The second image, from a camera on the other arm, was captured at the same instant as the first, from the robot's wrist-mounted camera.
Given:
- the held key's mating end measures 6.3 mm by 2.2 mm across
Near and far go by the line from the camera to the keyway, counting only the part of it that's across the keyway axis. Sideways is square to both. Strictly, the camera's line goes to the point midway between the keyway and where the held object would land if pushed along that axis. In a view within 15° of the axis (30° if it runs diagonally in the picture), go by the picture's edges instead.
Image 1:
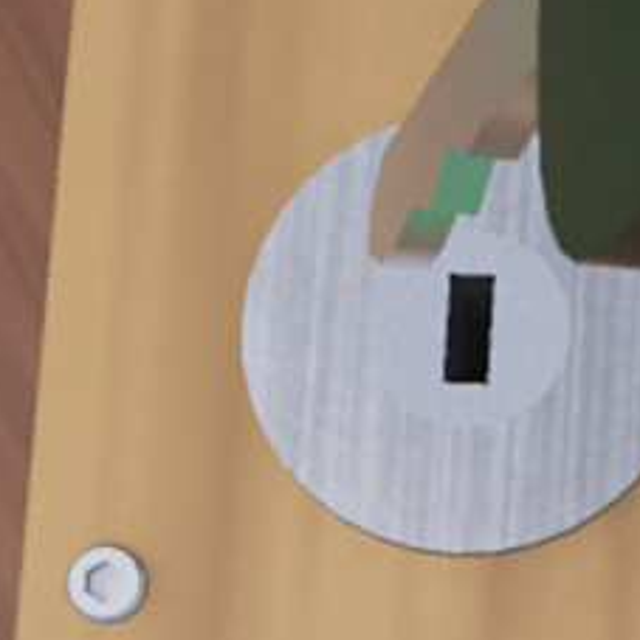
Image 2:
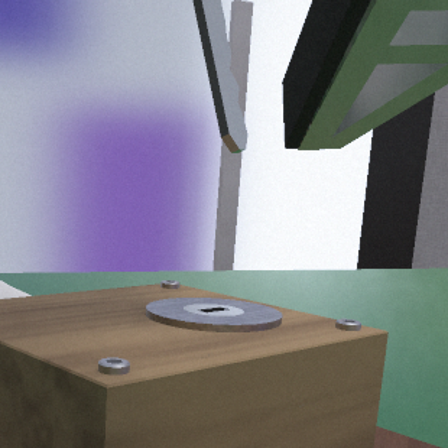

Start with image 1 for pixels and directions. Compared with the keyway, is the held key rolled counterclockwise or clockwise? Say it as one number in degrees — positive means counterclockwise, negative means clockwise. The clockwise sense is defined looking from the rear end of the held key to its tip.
3
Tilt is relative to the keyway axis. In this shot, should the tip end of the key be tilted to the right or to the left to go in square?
It should be tilted to the right.
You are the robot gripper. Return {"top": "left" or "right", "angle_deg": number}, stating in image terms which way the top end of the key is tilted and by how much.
{"top": "right", "angle_deg": 19}
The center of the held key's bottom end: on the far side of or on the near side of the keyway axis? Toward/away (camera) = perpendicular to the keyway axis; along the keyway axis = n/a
near side
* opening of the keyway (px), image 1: (469, 329)
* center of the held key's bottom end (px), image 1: (391, 236)
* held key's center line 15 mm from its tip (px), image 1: (466, 133)
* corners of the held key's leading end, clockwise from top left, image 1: (369, 215), (414, 220), (413, 257), (368, 253)
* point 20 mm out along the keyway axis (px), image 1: (425, 228)
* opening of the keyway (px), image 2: (213, 310)
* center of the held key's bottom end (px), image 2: (238, 151)
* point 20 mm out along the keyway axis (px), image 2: (220, 210)
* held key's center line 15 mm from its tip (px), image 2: (223, 76)
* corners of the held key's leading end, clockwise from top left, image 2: (231, 153), (239, 149), (245, 149), (237, 153)
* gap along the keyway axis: 3.14 cm
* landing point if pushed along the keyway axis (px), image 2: (226, 308)
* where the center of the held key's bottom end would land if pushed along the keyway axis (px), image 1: (466, 393)
